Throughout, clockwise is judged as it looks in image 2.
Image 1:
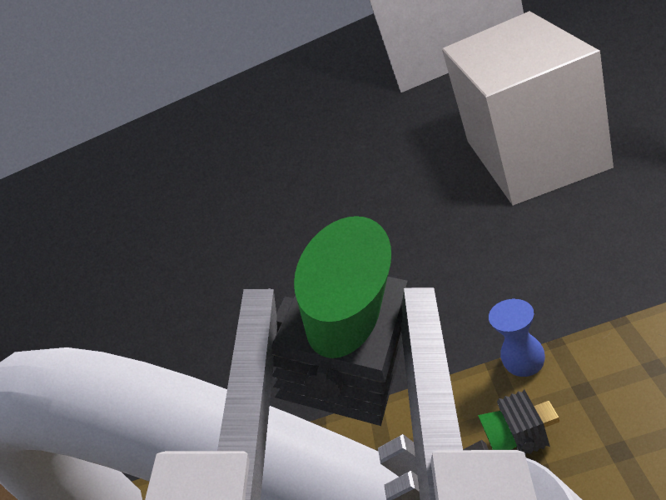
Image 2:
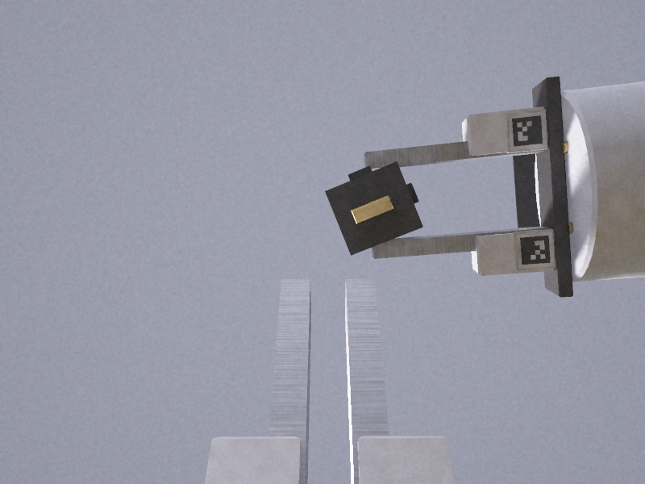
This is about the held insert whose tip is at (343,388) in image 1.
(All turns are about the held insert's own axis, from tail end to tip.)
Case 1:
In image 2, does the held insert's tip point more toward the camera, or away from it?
Toward

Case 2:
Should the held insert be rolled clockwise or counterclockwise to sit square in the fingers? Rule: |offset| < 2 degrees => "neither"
Clockwise

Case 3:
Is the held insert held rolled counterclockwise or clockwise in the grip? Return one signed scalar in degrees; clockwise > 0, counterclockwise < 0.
-17
